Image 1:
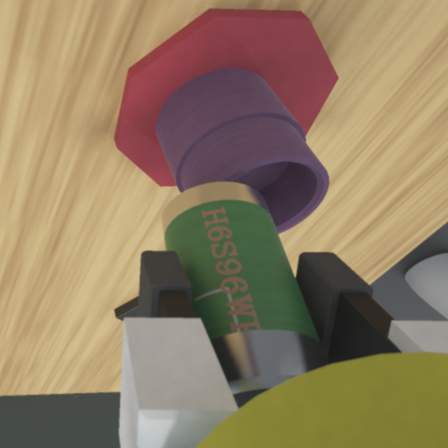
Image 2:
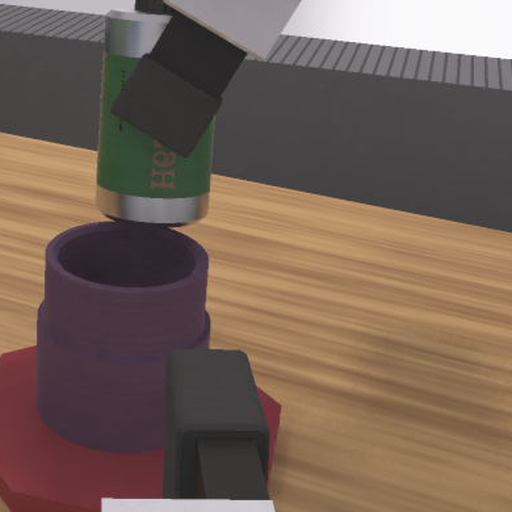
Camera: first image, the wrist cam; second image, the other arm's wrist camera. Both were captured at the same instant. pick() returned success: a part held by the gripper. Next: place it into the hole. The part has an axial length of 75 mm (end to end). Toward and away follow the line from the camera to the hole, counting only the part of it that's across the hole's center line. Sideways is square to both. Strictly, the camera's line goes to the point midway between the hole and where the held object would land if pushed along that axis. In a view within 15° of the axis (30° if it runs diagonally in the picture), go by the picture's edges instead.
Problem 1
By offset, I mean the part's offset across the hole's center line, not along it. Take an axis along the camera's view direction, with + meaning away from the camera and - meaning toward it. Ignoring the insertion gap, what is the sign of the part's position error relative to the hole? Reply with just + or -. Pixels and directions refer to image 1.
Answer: -
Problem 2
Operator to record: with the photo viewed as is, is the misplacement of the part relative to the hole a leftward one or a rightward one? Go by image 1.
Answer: Leftward
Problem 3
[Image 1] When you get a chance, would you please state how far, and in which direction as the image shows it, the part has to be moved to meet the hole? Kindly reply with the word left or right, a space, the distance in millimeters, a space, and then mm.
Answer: right 17.0 mm
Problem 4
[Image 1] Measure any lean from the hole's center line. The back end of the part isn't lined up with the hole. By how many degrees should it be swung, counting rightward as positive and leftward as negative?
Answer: +7°
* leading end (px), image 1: (211, 211)
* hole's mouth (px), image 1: (263, 204)
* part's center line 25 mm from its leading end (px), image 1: (229, 275)
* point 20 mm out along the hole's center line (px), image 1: (289, 249)
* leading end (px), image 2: (151, 213)
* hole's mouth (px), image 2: (127, 253)
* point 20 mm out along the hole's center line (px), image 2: (130, 190)
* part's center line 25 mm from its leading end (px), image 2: (156, 135)
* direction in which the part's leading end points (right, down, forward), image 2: [-0.05, 0.98, 0.17]
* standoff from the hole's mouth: 4.0 mm
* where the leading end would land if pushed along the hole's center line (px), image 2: (150, 225)
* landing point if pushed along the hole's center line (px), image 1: (207, 202)
